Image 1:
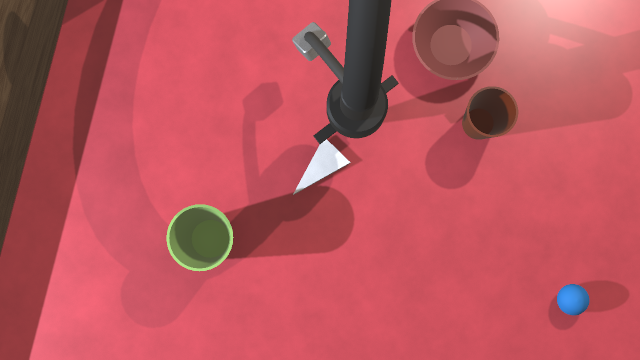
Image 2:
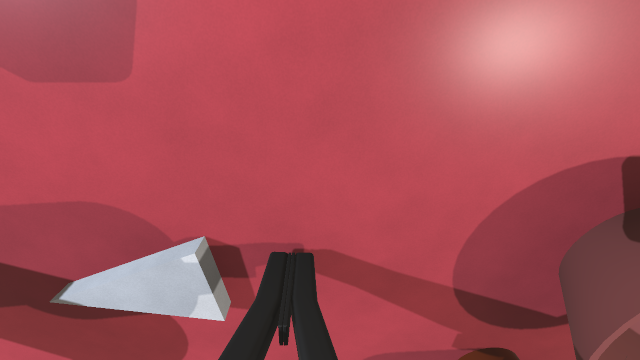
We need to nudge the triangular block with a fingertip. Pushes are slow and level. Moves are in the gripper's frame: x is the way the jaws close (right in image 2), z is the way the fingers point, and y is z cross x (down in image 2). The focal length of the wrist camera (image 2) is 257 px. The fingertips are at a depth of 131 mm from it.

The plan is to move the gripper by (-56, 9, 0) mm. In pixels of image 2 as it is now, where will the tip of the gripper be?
(184, 271)

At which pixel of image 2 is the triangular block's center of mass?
(162, 284)

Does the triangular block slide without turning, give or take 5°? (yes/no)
no

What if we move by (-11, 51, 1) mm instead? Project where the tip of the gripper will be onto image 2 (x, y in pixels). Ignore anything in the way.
(275, 321)

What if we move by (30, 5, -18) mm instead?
(354, 301)
